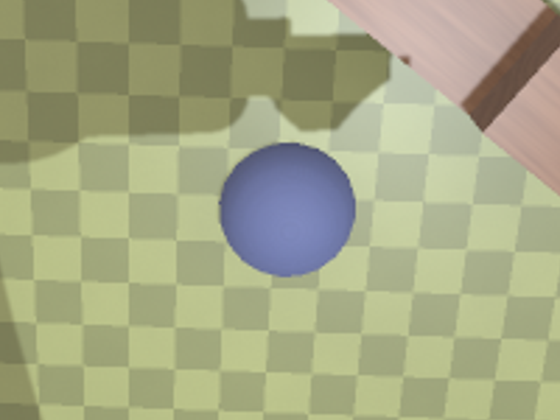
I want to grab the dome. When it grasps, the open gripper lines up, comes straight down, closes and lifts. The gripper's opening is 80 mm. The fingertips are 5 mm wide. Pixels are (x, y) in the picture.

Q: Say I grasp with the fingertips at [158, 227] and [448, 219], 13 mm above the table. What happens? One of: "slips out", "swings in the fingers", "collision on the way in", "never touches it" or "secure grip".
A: slips out
